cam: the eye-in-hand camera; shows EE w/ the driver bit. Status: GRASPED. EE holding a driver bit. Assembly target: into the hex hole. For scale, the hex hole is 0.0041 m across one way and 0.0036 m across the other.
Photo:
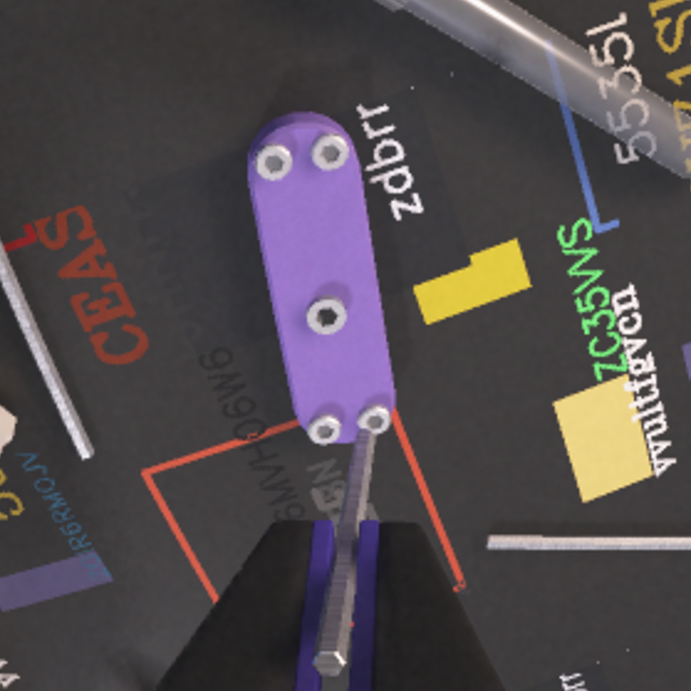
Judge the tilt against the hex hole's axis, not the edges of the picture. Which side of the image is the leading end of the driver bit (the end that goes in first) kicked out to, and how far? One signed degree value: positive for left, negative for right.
-6°

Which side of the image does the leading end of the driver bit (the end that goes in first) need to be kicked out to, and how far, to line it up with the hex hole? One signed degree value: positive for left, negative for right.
6°

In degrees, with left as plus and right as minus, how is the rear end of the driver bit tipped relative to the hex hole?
+6°

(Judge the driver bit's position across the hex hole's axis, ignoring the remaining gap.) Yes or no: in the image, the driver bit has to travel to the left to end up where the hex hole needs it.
Yes

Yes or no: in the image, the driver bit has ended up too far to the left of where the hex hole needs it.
No

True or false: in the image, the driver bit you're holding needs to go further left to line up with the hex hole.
True

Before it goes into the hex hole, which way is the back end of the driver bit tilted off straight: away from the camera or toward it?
The back end is tilted 21° toward the camera.

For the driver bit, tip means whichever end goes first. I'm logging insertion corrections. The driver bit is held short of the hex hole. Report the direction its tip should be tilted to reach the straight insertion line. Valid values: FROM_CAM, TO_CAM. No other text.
TO_CAM

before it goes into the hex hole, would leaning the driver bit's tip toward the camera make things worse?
no

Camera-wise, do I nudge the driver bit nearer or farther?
nearer

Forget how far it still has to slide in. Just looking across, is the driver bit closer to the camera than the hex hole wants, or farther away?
farther away
